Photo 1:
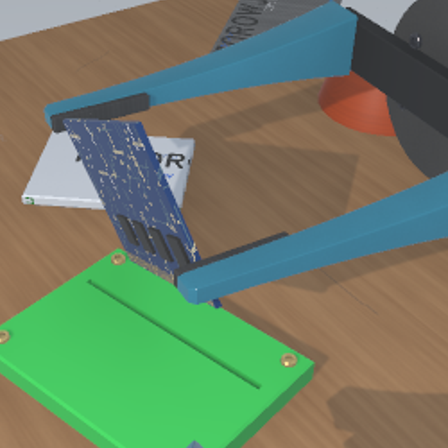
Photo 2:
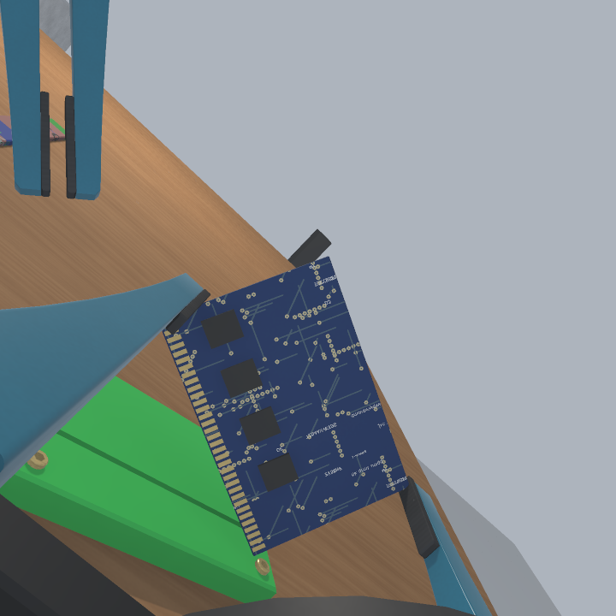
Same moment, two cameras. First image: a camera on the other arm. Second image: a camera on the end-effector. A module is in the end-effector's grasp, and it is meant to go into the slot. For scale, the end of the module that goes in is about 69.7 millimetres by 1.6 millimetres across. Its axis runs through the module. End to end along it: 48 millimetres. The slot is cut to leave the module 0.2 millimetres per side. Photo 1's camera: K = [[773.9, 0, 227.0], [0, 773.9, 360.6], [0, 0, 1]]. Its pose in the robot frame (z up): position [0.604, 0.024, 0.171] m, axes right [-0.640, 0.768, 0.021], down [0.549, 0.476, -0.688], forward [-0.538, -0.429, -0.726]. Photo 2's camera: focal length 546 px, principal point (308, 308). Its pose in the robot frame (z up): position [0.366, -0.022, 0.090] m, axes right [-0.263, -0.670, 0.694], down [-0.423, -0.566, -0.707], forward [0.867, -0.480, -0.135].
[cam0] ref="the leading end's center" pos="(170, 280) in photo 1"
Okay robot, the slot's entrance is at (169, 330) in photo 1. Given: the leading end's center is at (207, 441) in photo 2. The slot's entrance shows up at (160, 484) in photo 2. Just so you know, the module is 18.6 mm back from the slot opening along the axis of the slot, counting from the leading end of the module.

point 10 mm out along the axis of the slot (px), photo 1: (167, 305)
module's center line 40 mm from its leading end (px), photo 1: (108, 148)
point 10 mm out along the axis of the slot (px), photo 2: (184, 459)
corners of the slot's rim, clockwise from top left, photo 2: (48, 423), (250, 527), (251, 533), (47, 428)
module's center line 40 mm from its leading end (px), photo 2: (344, 385)
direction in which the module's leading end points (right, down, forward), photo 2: [-0.92, 0.36, -0.14]
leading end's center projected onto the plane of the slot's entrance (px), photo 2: (160, 487)
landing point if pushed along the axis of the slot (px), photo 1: (172, 327)
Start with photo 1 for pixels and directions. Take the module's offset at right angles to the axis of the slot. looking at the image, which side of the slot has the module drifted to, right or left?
right
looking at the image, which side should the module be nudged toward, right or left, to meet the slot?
left
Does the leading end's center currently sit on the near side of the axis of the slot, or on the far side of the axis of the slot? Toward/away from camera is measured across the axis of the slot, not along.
far side
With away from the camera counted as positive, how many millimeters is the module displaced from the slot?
1 mm
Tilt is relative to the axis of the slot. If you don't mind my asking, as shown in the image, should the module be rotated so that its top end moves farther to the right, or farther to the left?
Its top end should move 21° farther to the right.
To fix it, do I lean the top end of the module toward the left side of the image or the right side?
Right side
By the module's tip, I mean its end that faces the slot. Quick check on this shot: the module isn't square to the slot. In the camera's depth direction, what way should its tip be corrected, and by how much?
Away from the camera, 20°
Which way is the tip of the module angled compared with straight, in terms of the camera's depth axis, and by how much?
Toward the camera, 20°
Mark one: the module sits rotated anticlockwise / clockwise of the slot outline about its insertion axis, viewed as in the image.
clockwise
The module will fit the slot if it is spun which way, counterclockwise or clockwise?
counterclockwise
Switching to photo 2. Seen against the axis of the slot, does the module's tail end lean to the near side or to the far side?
far side
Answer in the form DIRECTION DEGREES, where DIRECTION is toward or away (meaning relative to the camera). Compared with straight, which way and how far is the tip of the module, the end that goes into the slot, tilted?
toward 17
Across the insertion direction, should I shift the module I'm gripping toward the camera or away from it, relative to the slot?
I should shift it away from the camera.
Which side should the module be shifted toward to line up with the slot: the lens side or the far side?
the far side
